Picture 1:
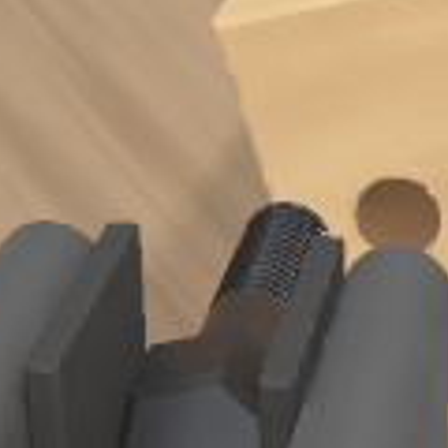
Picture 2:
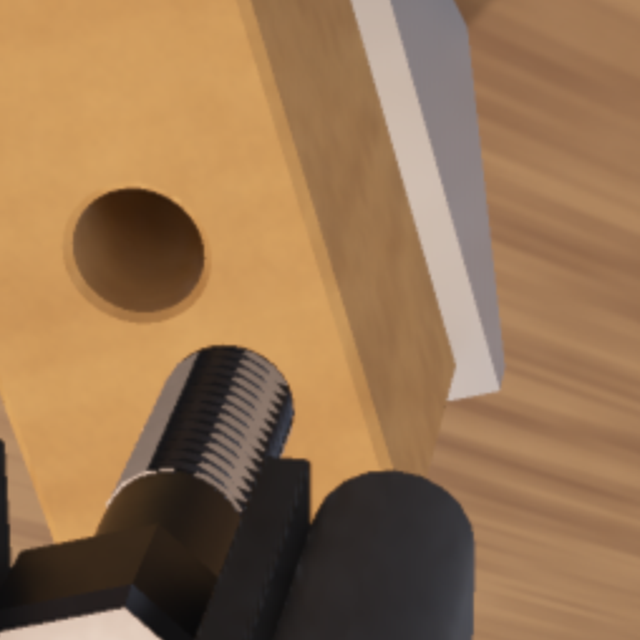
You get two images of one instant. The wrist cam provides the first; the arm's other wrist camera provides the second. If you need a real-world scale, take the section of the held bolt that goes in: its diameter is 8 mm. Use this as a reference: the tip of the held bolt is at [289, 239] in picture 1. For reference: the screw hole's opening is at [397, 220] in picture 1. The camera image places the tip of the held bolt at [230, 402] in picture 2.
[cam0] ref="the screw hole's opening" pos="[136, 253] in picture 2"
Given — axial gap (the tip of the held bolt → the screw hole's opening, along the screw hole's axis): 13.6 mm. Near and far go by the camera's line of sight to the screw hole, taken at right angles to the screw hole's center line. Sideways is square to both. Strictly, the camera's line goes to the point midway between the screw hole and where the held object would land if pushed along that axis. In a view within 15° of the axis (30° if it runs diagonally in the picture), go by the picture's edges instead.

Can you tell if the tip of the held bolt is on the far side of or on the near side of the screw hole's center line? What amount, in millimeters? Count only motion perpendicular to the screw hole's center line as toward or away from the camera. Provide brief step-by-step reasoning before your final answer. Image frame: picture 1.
Picture 1: tip at [289, 239], screw hole at [397, 220]
Picture 2: tip at [230, 402], screw hole at [136, 253]
Let g be the gap along the axis, d the offset away from picture 1's camera, and s the offset to the right in picture 1
s ≈ -8.9 mm
In picture 1 it looks 4.4 mm out along the axis: 0.43 g + 0.9 d + 0.05 s = 4.4
In picture 2 it looks 5.0 mm out along the axis: 0.41 g - 0.9 d + 0.17 s = 5.0
Solving: g = 13.5 mm, d = -1.1 mm
Final answer: near side, 1.1 mm

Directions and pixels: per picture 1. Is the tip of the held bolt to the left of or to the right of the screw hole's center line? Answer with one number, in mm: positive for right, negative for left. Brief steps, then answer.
Tip at [289, 239], screw hole at [397, 220]
Gap along the axis ≈ 13.6 mm
Pushed straight in, it lands at [313, 180]
Its miss has a component of 92.8 px left
Scale that way ≈ 10.45 px/mm
Offset = 92.8 / 10.45 = 8.9 mm
Final answer: -8.9
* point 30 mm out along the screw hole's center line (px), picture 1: [353, 369]
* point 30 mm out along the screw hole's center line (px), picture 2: [26, 453]
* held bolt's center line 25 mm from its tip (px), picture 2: [148, 597]
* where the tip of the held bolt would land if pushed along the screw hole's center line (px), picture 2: [266, 316]
